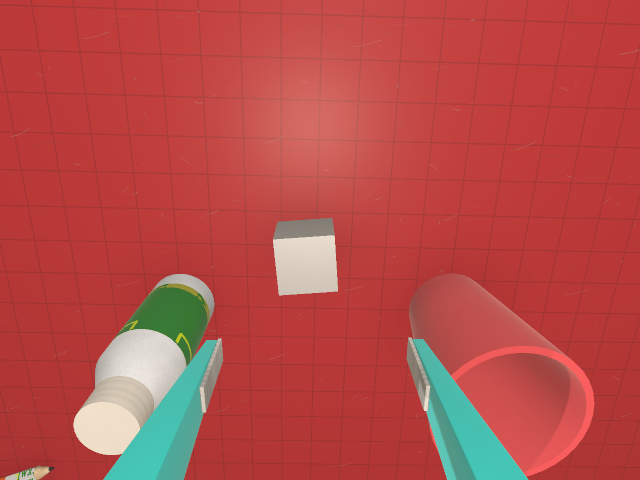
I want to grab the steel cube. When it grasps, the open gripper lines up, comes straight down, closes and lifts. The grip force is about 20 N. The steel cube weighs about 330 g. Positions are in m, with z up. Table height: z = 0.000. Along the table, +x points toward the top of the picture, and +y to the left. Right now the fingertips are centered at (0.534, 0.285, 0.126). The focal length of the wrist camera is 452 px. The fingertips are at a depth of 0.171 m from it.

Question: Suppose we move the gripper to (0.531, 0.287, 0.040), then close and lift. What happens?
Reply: The fingers miss it, and close on air.

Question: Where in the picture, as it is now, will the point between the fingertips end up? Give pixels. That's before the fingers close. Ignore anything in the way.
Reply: (311, 269)

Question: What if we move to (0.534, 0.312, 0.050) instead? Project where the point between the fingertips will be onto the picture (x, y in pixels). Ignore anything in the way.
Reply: (265, 270)

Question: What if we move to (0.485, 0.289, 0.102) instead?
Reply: (306, 411)

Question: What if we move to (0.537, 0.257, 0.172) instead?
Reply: (414, 429)

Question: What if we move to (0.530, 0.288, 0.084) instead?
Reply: (308, 306)

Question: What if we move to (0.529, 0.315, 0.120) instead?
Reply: (240, 352)

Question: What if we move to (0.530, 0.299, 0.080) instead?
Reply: (285, 302)

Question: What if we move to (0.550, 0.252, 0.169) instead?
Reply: (433, 384)
